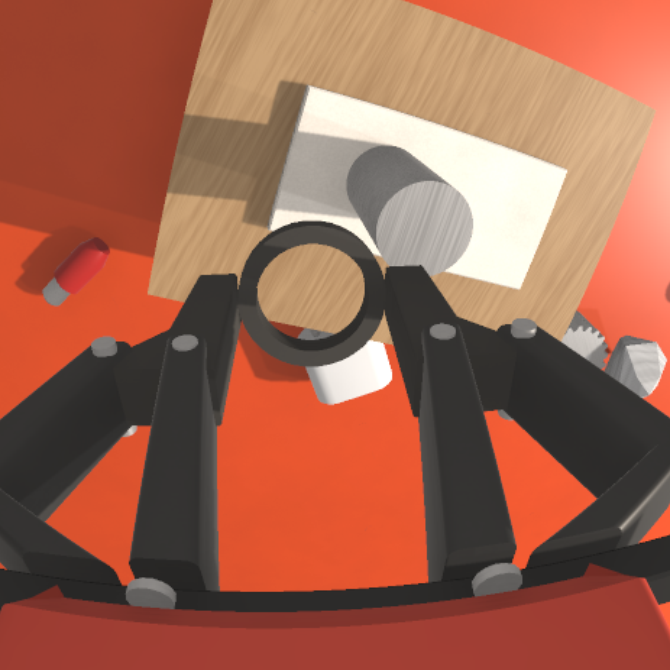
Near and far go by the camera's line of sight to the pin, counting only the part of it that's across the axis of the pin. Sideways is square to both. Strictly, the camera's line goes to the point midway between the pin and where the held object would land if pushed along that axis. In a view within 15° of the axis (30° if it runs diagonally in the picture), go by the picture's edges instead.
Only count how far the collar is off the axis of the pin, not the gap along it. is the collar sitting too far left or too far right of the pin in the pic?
too far left
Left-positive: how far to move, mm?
-31.3 mm
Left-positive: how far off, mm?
31.3 mm
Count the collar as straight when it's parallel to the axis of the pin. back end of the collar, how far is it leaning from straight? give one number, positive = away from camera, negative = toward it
-9°
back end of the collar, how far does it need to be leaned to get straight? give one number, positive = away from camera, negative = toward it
+9°
